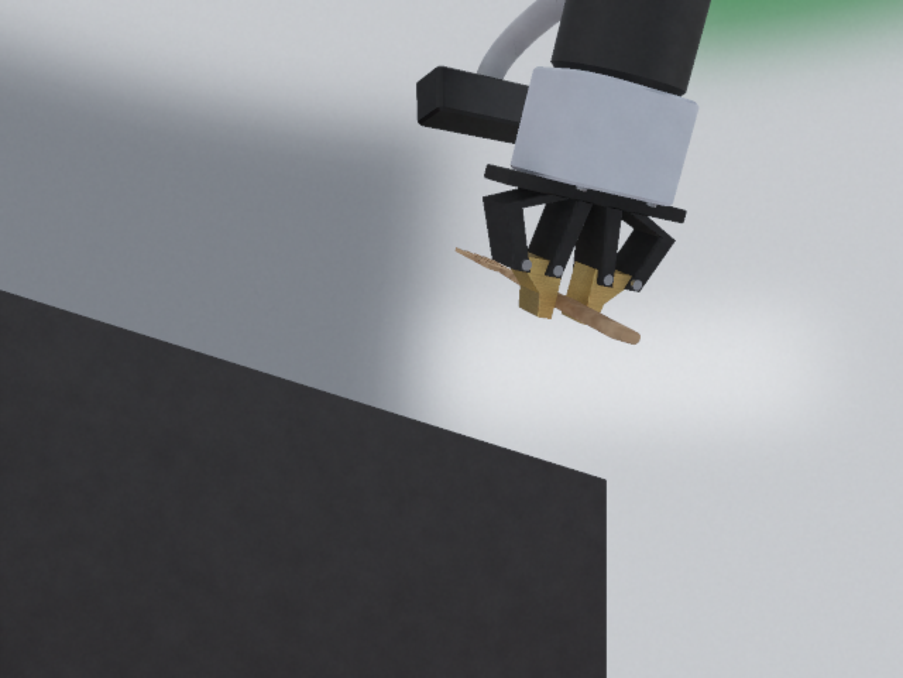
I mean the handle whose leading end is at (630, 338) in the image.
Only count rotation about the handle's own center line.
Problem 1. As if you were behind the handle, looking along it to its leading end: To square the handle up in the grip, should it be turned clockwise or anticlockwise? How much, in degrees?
clockwise, 6.4°

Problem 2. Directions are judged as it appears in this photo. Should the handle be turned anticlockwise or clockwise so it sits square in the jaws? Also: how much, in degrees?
anticlockwise, 6.4°

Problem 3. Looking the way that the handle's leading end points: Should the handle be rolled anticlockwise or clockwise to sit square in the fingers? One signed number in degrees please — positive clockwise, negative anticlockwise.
6.4
